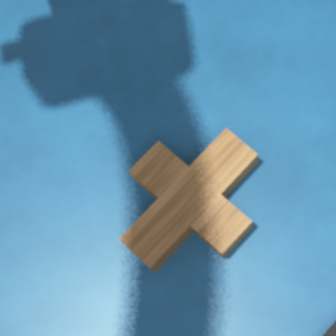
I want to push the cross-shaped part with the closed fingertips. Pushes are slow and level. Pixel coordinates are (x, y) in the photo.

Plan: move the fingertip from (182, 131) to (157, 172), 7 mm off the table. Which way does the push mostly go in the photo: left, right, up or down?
down

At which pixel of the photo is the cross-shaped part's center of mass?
(191, 199)

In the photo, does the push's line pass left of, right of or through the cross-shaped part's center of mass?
Left of it

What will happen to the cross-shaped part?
It slides, and turns counterclockwise by about 30° (seen from above).
